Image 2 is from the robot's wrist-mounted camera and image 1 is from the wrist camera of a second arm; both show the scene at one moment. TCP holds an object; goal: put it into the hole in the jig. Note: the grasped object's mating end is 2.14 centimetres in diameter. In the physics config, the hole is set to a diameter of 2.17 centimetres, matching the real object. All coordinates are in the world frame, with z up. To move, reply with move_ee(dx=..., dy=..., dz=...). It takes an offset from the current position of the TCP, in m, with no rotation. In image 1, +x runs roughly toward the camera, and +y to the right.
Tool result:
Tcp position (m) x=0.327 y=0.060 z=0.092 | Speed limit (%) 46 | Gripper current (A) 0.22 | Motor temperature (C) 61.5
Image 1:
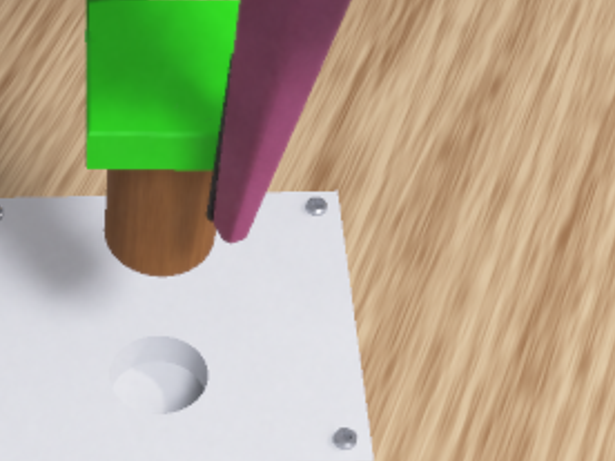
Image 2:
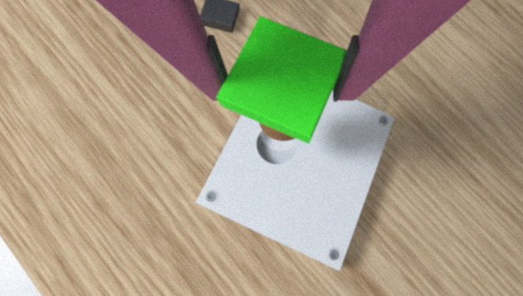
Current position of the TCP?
x=0.327 y=0.060 z=0.092
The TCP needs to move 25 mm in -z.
move_ee(dx=0.000, dy=0.000, dz=-0.025)
